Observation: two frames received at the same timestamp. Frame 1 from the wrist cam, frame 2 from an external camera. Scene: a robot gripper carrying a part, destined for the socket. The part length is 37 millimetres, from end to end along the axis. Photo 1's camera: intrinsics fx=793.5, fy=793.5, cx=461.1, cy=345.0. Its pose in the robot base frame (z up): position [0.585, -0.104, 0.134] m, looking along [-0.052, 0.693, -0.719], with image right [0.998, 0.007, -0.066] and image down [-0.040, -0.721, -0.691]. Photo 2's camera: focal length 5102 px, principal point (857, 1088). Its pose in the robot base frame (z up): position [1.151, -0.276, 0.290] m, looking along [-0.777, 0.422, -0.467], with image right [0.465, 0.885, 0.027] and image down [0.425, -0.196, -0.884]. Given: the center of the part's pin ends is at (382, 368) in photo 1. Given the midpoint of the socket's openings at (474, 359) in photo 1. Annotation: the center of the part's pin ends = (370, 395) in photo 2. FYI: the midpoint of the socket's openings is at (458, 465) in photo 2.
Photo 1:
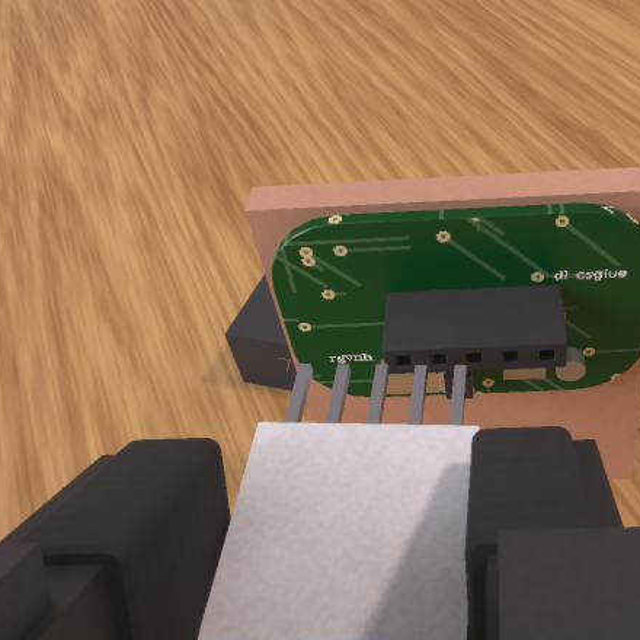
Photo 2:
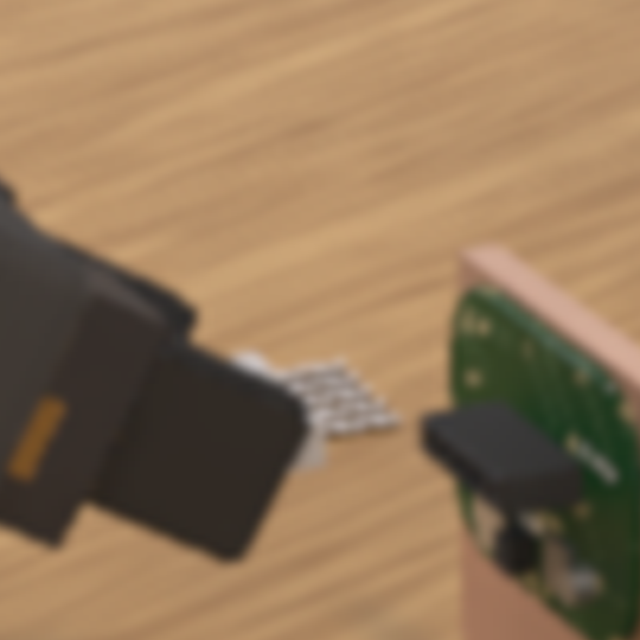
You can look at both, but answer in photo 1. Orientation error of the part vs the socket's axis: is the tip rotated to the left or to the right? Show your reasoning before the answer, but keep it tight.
Tip at (382, 368)
30 mm back along its center line: (346, 588)
If it were straight, that would be at (360, 582)
The difference has a component of 15.4 px to the left
At about 9.62 px/mm, that's 15.4 / 9.62 = 1.6 mm
Its rear end leans asin(1.6 / 30) = 3° that way, so its tip points to the right
Answer: Right
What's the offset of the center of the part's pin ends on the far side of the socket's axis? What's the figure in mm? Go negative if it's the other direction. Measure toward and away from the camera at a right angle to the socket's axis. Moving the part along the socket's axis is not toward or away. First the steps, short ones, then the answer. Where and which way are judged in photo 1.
Photo 1: tip at (382, 368), socket at (474, 359)
Photo 2: tip at (370, 395), socket at (458, 465)
Let g be the gap along the axis, d the offset away from photo 1's camera, and s the offset to the right in photo 1
s ≈ -12.4 mm
In photo 1 it looks 1.1 mm out along the axis: 0.73 g + 0.68 d + 0.05 s = 1.1
In photo 2 it looks -10.7 mm across the axis (down is positive): 0.87 d + 0.5 s = -10.7
Solving: g = 7.2 mm, d = -5.2 mm
Answer: -5.2
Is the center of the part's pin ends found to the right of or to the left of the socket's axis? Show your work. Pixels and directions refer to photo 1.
Tip at (382, 368), socket at (474, 359)
Gap along the axis ≈ 7.2 mm
Pushed straight in, it lands at (386, 329)
Its miss has a component of 89.2 px to the left
Scale that way ≈ 7.21 px/mm
Offset = 89.2 / 7.21 = 12.4 mm
Answer: Left
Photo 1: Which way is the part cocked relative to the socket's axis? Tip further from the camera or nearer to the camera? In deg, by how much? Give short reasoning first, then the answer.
If it were straight, the part would be seen about 48° from end-on
It's seen about 52° from end-on
Its rear end leans 52 - 48 = 4° further from the camera, so its tip points nearer to the camera
Answer: Nearer, 4°
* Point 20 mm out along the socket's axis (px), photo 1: (475, 477)
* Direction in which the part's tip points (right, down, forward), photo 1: [0.06, -0.75, 0.65]
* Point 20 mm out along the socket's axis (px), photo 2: (314, 488)
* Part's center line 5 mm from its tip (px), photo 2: (334, 401)
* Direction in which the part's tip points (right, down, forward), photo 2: [0.91, -0.21, 0.35]
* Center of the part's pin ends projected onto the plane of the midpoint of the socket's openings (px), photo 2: (422, 387)
